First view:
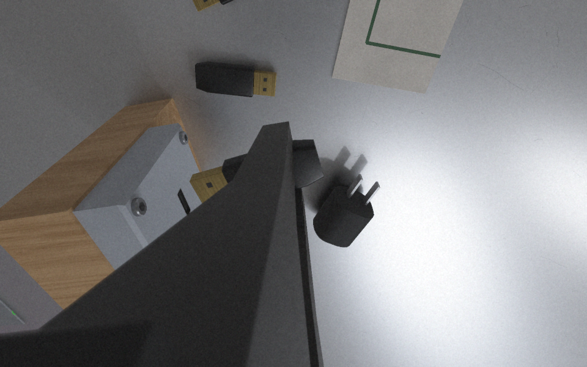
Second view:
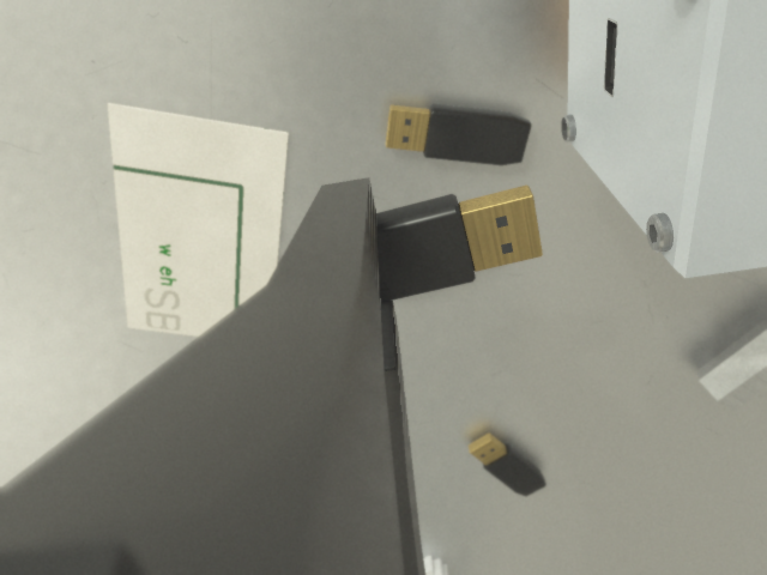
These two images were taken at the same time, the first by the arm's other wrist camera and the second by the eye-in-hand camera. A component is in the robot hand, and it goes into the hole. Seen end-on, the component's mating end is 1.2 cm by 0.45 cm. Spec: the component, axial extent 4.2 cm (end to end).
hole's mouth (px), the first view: (184, 202)
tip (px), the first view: (198, 191)
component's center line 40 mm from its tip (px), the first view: (311, 160)
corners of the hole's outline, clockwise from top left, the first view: (180, 188), (190, 210), (187, 216), (177, 194)
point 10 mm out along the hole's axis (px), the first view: (206, 199)
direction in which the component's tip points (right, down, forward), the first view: [-0.96, 0.26, 0.13]
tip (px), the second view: (535, 220)
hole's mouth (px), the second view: (610, 58)
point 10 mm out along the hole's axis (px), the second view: (554, 68)
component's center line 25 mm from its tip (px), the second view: (393, 255)
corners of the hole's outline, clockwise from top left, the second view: (607, 19), (617, 24), (613, 96), (604, 89)
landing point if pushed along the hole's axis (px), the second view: (649, 203)
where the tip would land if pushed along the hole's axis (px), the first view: (146, 199)

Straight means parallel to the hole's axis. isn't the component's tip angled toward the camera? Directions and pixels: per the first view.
no

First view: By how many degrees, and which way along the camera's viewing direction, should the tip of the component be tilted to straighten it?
2° toward the camera

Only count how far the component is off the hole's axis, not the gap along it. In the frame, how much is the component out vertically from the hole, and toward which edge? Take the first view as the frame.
3.3 mm, toward the top edge

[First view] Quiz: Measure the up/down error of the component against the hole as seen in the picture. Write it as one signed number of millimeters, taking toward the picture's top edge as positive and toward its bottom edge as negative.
+3.3 mm

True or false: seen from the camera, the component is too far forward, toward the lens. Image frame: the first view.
True

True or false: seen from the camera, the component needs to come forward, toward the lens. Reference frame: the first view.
False

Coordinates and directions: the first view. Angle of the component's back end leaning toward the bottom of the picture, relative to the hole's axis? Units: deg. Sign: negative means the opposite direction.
-7

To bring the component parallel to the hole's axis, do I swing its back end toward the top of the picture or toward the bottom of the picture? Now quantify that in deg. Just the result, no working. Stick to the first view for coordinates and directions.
down, 7 deg

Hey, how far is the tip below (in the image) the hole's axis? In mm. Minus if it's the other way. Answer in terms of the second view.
25.4

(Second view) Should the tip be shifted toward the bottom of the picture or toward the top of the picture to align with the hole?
up

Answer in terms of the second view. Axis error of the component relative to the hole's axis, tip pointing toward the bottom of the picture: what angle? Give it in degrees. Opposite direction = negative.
-6

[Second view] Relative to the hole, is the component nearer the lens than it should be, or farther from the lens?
Nearer
